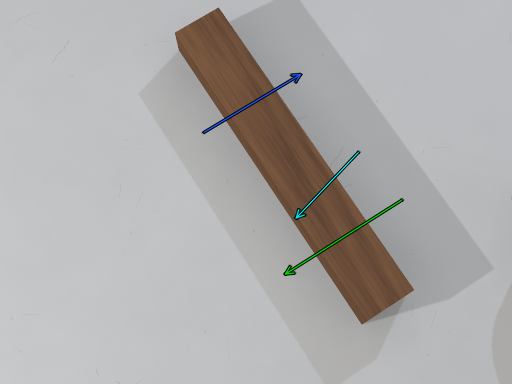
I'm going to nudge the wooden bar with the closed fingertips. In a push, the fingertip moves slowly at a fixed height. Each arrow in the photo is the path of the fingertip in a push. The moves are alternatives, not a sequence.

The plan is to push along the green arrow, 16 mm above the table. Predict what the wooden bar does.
It slides, and turns clockwise by about 30° (seen from above).

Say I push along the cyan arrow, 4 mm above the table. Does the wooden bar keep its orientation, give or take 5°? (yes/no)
no

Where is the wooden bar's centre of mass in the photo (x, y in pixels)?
(288, 161)
